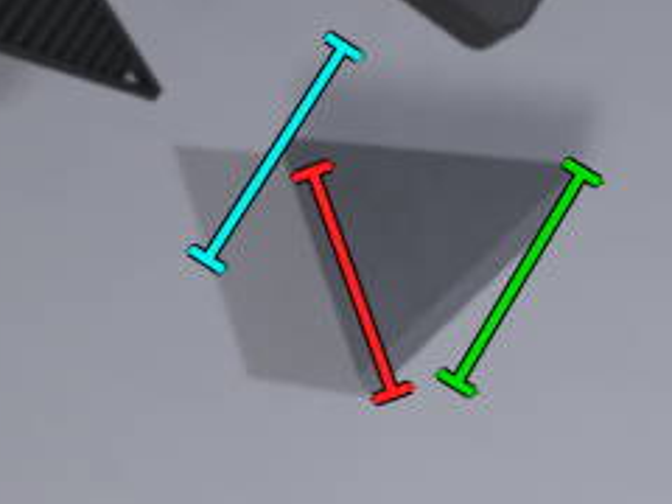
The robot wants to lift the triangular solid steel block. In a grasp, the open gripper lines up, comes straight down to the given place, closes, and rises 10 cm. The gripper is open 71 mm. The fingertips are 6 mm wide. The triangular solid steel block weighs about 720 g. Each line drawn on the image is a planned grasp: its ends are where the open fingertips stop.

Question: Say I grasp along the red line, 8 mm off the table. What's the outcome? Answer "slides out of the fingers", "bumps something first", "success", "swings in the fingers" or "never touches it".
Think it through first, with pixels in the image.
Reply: Open fingertips: (312, 171) and (392, 393)
Way in: a finger hits the triangular solid steel block at (287, 139).
Answer: bumps something first
